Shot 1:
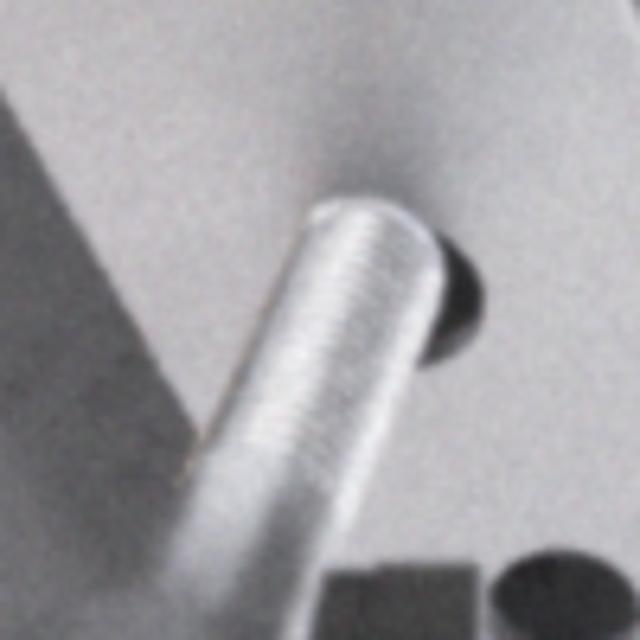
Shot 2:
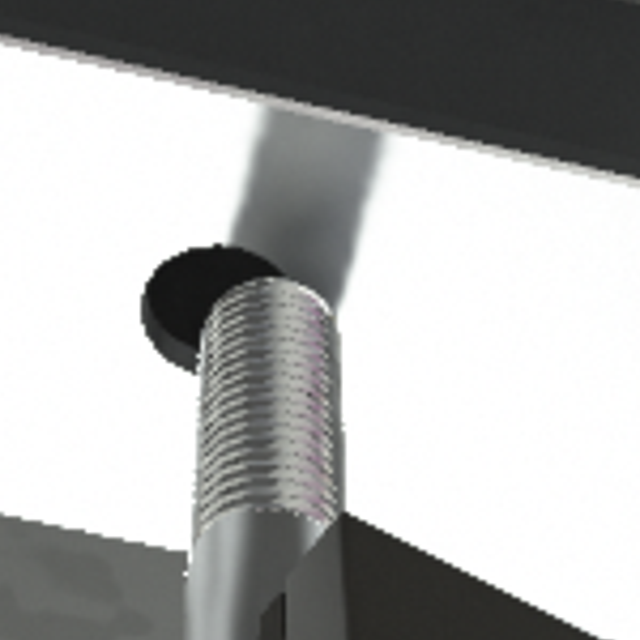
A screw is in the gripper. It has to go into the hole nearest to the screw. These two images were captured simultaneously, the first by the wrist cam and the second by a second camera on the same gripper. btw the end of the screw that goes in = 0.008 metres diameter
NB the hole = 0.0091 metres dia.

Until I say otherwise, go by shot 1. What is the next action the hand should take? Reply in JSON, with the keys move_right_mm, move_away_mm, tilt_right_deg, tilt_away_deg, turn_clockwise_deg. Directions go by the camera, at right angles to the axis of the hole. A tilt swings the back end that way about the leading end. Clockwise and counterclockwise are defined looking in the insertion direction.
{"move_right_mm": 1.9, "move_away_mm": 2.4, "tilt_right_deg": 5, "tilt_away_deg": -1, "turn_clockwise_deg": 0}
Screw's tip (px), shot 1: (368, 264)
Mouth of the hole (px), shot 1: (399, 297)
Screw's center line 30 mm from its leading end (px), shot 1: (223, 603)
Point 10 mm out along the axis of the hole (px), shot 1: (376, 402)
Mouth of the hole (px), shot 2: (219, 313)
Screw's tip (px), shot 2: (271, 337)
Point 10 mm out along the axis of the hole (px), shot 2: (203, 413)
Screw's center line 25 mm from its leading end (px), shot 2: (267, 591)
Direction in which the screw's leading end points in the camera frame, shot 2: [-0.02, -0.50, 0.87]
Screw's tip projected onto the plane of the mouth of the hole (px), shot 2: (273, 322)
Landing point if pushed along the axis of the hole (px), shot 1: (371, 249)
